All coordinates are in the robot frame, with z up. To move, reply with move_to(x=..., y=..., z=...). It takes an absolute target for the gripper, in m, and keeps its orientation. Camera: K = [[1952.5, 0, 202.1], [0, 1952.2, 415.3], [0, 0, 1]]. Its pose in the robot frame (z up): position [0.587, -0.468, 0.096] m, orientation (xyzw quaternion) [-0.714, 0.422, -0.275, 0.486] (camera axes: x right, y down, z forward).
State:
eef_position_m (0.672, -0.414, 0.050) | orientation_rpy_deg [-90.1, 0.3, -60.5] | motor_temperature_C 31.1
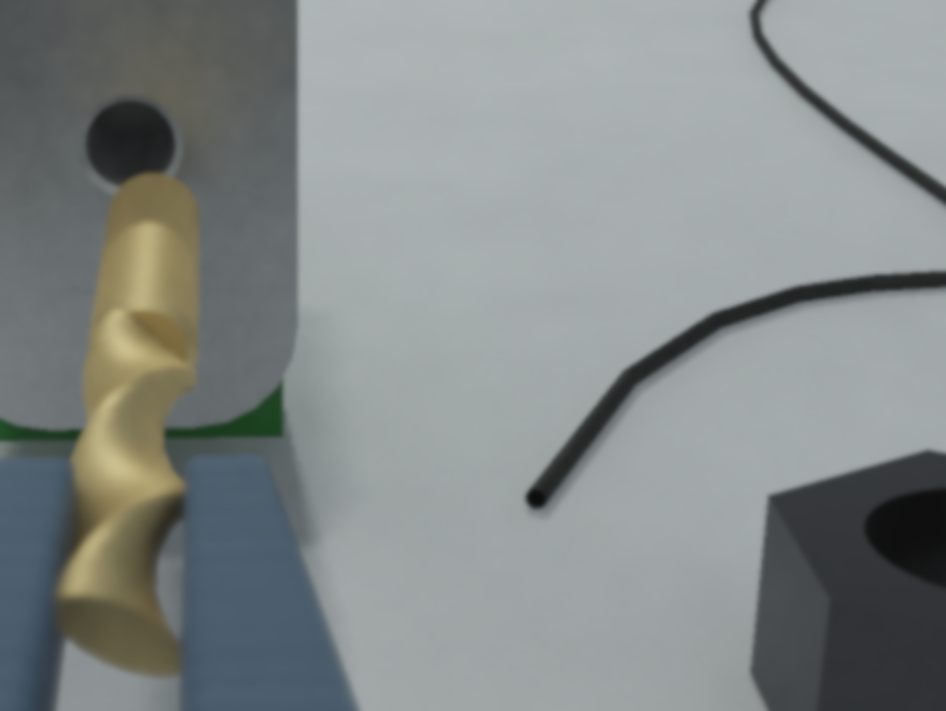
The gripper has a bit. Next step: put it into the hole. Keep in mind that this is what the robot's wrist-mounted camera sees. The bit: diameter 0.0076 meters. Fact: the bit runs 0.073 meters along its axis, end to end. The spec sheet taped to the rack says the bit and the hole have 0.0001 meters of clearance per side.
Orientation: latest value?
[-90.1, 0.3, -60.5]
